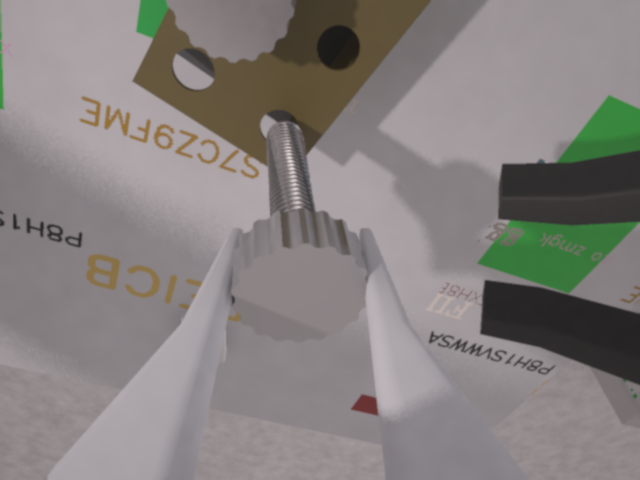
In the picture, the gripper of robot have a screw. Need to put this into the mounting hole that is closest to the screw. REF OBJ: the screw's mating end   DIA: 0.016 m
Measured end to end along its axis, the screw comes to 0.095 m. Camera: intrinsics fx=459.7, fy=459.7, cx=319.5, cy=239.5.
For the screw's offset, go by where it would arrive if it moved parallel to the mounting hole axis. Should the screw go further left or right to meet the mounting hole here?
left
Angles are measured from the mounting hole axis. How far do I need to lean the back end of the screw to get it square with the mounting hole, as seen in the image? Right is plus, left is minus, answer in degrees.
-7°
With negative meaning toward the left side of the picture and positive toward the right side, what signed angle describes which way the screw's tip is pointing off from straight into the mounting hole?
-7°
